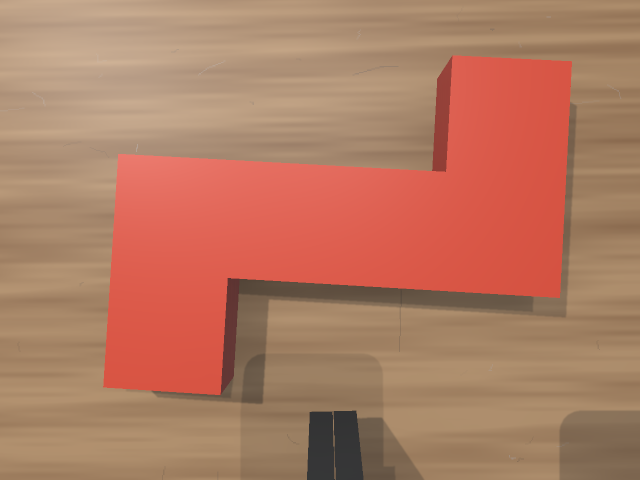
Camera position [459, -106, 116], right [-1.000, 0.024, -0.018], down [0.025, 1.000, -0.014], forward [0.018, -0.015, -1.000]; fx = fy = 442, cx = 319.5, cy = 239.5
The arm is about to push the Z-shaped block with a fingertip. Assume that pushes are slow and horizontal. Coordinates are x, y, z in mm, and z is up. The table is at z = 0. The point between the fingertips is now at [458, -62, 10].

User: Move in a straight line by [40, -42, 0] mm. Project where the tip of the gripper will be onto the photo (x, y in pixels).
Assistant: [164, 260]

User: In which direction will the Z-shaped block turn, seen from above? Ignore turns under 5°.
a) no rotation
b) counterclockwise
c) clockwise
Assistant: c

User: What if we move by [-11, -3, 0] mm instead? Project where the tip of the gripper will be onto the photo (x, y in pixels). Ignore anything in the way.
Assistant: [381, 419]

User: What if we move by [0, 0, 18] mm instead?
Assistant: [334, 470]
